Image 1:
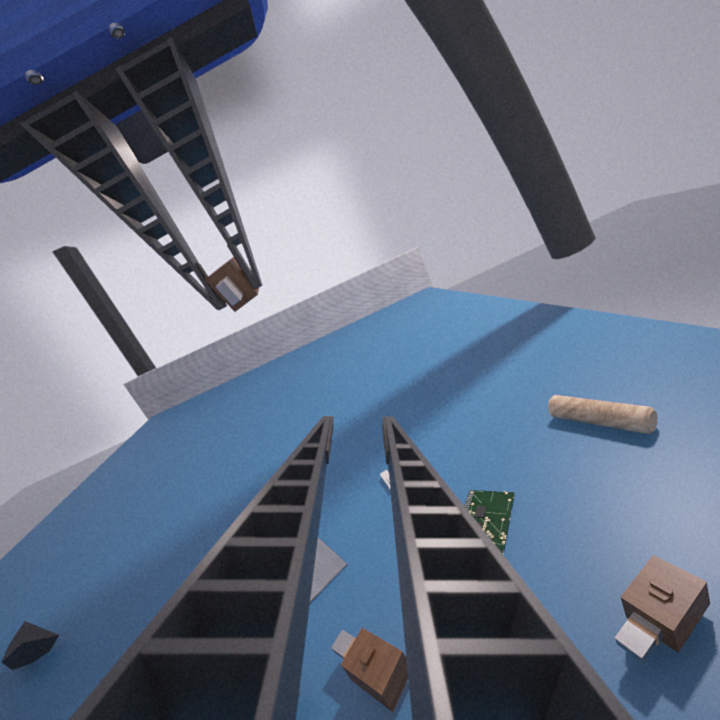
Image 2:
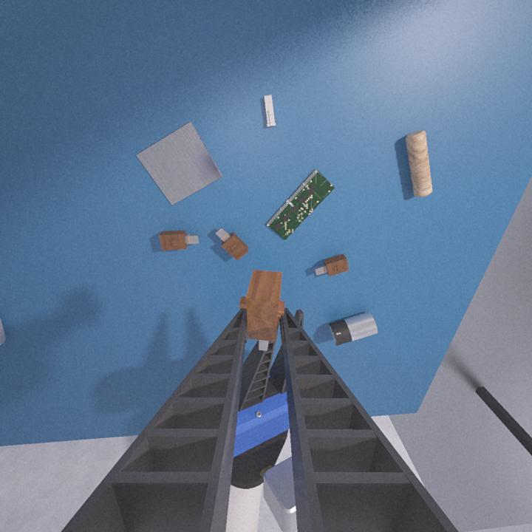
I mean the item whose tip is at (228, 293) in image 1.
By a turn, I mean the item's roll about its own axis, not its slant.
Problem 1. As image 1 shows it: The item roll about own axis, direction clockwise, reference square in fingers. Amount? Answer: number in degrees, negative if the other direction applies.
-7

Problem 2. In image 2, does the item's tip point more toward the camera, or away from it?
Away
